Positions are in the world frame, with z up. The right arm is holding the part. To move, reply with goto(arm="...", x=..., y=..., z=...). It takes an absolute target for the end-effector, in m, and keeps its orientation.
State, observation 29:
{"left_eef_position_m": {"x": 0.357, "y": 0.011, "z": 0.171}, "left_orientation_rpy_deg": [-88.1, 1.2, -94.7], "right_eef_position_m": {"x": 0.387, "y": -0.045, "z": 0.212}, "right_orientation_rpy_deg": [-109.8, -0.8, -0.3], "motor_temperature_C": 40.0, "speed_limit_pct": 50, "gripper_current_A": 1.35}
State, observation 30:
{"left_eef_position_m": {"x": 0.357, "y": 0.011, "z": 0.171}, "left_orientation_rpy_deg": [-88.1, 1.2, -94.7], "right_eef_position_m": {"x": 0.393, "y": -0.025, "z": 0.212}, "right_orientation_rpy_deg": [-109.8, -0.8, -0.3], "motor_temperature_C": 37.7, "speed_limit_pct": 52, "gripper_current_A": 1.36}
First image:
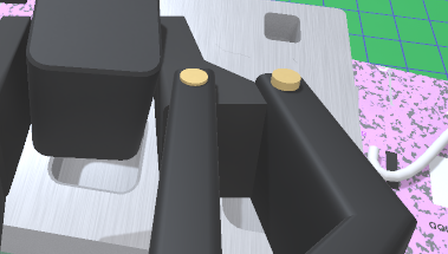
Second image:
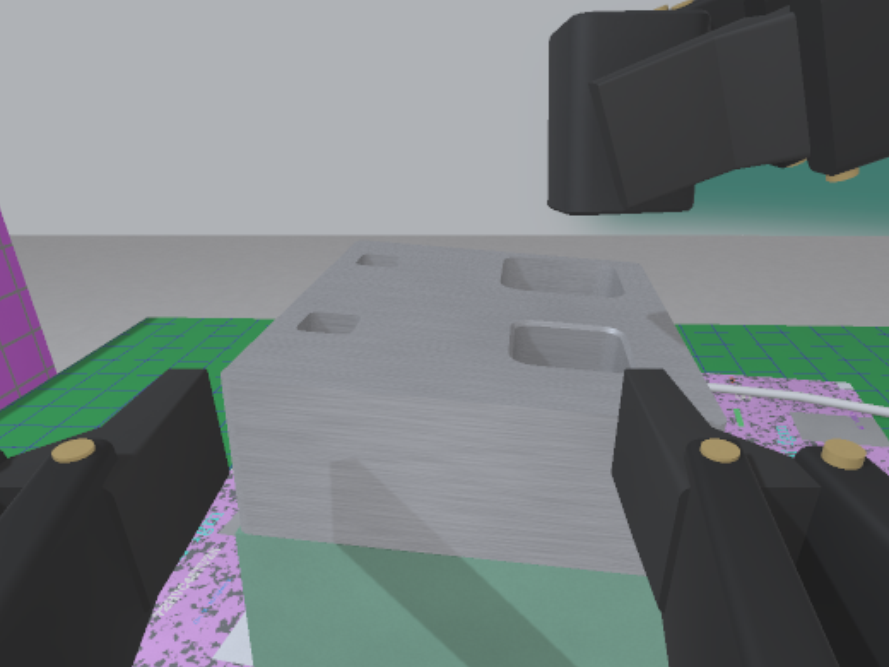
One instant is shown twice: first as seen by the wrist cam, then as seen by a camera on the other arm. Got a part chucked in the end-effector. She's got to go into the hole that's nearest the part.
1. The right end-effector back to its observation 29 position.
goto(arm="right", x=0.387, y=-0.045, z=0.212)
